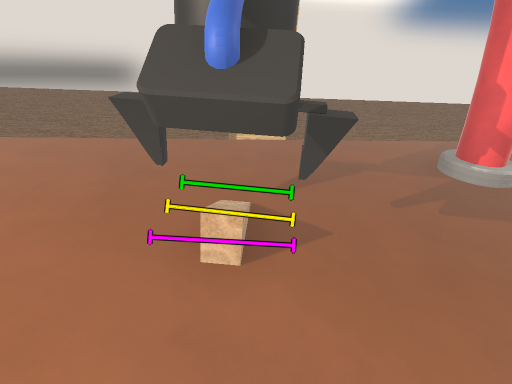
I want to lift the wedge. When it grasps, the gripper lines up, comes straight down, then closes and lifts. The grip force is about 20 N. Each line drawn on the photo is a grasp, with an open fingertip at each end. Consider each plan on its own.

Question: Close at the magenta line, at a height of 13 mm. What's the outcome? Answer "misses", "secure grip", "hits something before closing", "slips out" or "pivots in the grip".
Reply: secure grip

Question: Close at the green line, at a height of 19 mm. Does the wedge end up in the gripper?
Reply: No
